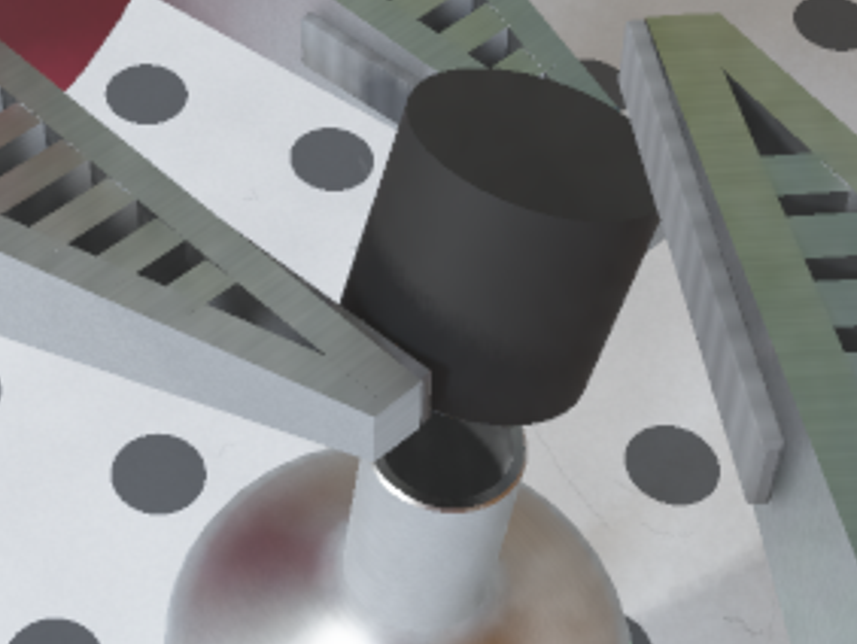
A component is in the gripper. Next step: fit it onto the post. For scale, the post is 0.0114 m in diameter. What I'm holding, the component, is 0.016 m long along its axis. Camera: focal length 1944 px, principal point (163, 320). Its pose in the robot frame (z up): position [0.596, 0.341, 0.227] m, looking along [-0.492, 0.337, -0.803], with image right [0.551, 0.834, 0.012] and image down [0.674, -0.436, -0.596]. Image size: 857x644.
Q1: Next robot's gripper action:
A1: Swing the component's upper end 7 degrees left and 19 degrees closer to the camera, pivoting on its leading end. Then guide it straight on.
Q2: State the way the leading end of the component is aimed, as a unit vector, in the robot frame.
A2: [0.12, -0.32, -0.94]
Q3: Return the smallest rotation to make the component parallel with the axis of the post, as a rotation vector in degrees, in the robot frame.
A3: [19, 7, 0]
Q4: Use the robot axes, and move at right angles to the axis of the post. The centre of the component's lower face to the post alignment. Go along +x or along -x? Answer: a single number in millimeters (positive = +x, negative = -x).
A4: 0.7
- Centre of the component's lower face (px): (461, 344)
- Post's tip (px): (446, 441)
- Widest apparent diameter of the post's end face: 165 px
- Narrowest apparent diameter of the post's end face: 135 px
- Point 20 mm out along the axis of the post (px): (488, 262)
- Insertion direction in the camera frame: [-0.01, 0.60, 0.80]
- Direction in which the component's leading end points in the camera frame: [-0.21, 0.78, 0.59]
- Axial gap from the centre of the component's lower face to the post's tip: 10.7 mm
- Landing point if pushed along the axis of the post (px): (440, 434)
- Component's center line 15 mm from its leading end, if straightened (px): (495, 195)
